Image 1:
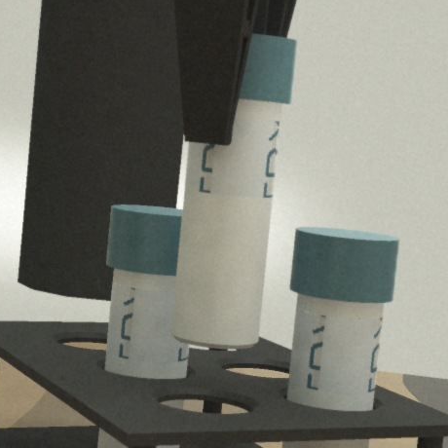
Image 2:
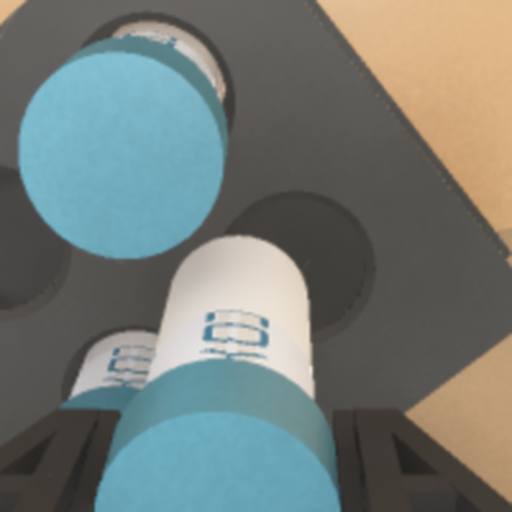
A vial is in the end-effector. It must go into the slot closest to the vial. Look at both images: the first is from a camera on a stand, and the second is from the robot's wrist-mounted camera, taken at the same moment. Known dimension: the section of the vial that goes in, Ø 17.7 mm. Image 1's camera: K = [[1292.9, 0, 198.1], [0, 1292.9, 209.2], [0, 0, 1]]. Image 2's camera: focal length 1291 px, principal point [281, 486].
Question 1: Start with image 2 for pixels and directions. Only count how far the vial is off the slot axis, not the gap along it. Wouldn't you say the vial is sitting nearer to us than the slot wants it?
No

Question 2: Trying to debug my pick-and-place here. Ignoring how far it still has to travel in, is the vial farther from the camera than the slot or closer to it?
Farther

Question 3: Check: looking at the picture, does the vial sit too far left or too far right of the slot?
Too far left

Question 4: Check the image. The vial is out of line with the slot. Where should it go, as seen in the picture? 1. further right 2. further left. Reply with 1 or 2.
1
